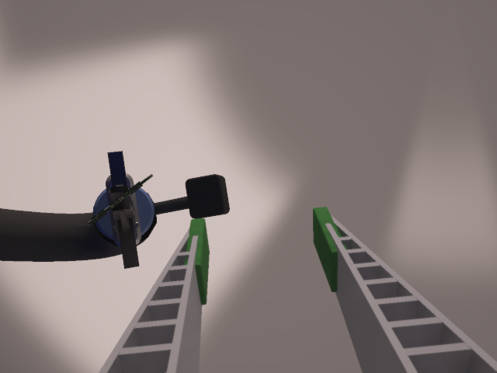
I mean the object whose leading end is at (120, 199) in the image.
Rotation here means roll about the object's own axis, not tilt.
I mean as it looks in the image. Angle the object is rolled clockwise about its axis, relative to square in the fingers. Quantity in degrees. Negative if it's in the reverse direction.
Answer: -31
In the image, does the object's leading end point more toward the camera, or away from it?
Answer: Toward
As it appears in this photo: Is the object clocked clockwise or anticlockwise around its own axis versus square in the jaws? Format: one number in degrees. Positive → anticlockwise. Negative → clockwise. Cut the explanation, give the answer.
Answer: 31
